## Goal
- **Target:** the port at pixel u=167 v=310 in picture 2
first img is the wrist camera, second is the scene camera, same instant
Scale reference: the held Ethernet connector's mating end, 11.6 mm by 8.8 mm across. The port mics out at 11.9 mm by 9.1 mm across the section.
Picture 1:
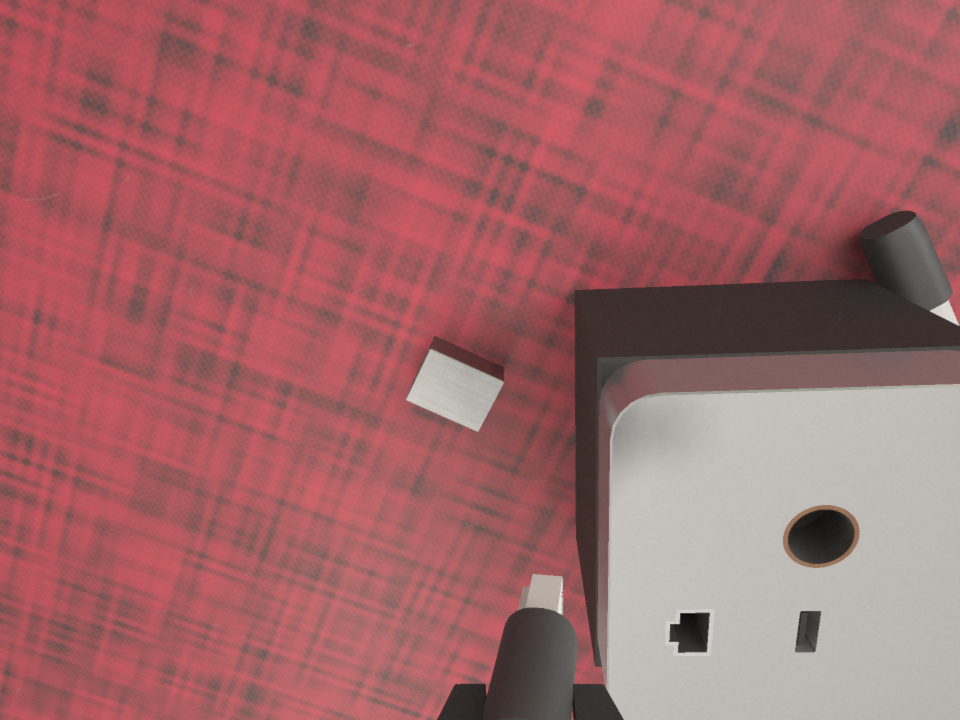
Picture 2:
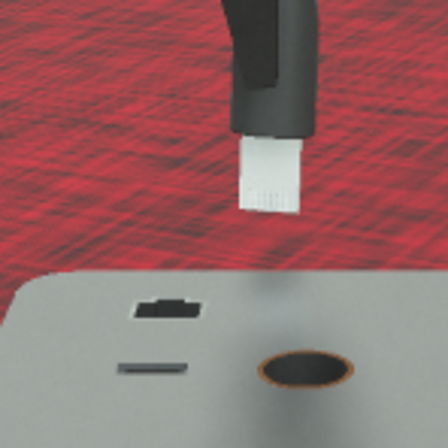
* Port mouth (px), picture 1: (693, 632)
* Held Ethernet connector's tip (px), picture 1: (548, 597)
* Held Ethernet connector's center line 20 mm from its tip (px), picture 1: (537, 659)
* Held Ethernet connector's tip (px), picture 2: (269, 208)
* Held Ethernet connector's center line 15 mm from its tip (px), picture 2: (272, 132)
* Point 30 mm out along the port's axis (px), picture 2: (157, 153)
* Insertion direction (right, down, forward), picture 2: [0.07, 0.99, 0.12]
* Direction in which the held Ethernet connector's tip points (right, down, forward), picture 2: [-0.04, 1.00, -0.01]
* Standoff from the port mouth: 7.3 mm
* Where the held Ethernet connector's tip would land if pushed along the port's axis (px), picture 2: (271, 244)
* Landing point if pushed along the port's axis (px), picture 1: (546, 575)
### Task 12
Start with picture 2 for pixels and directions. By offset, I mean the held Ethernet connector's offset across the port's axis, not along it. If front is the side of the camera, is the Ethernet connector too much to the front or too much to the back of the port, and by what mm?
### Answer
Too much to the back, 32.7 mm.
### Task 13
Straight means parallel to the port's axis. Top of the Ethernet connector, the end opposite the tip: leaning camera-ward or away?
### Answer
Away
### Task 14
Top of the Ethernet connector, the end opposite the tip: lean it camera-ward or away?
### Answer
Camera-ward
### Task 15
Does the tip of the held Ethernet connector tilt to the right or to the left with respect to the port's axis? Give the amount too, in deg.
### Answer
Left, 6°
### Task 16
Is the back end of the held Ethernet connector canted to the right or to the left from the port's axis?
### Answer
Right
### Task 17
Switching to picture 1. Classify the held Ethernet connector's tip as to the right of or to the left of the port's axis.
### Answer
Left
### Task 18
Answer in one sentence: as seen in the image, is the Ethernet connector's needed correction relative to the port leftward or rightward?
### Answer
Its needed correction is rightward.
